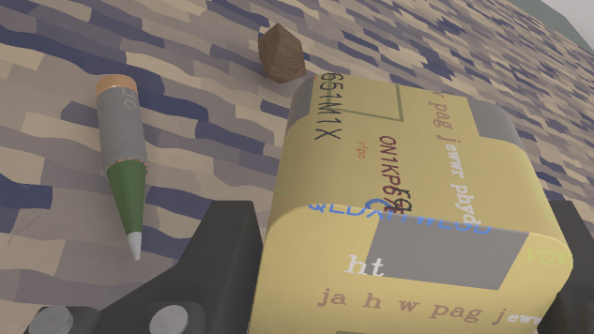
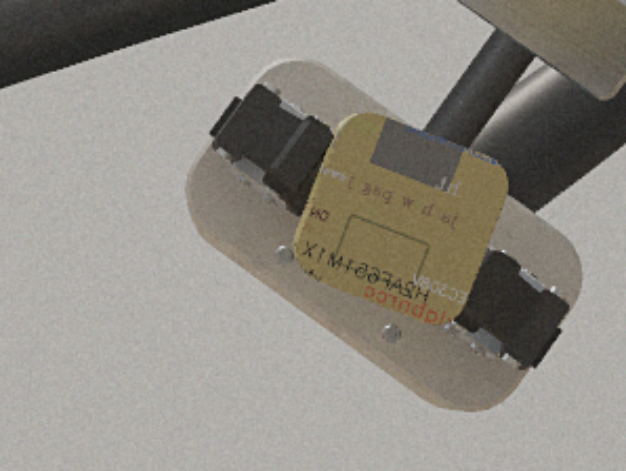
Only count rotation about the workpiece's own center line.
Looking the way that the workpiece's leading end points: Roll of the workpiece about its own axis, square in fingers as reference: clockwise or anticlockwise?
clockwise

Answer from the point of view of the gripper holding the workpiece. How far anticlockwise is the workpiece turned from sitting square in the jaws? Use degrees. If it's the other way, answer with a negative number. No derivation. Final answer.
-14
